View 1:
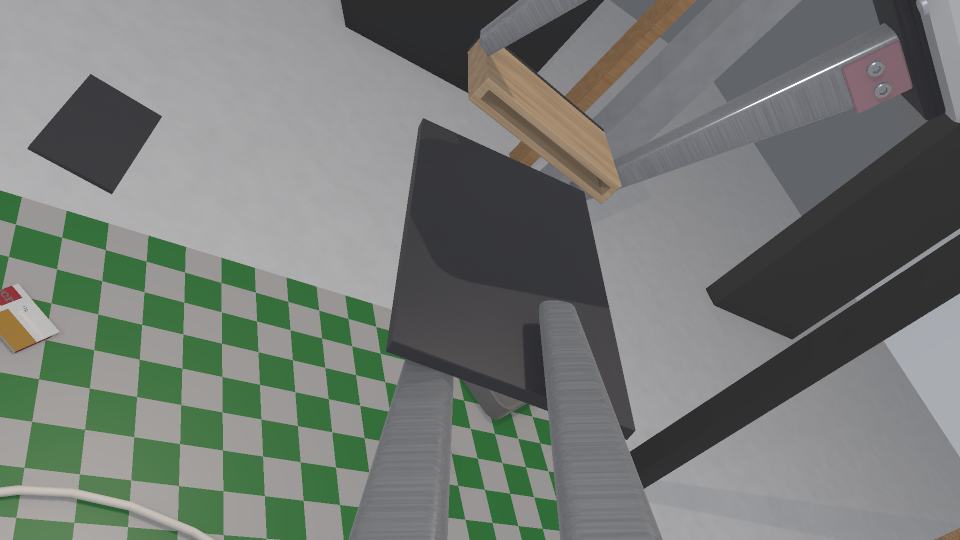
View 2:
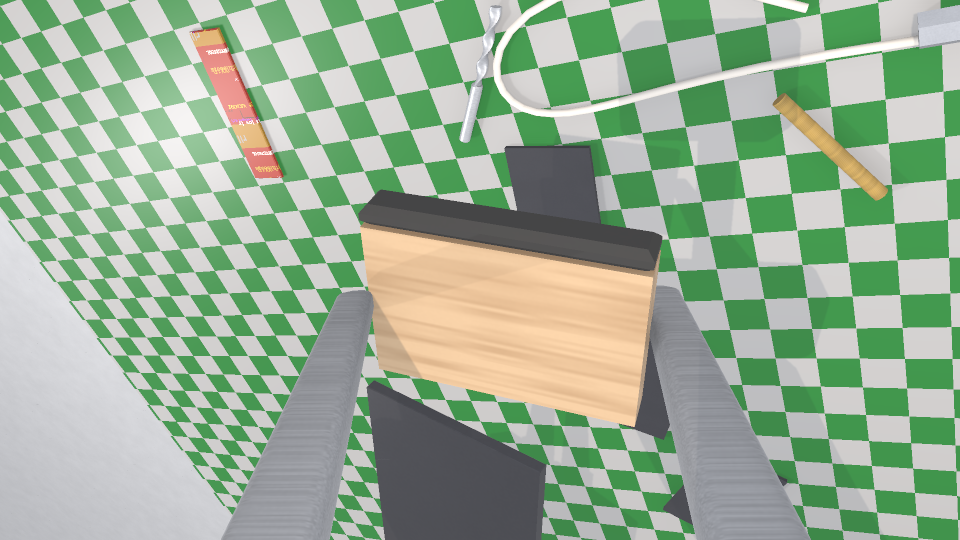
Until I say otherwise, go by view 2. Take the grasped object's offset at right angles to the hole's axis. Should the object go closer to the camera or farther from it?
Closer
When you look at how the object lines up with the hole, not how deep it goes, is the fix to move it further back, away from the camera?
No
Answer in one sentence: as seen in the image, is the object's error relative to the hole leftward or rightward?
Its error is leftward.
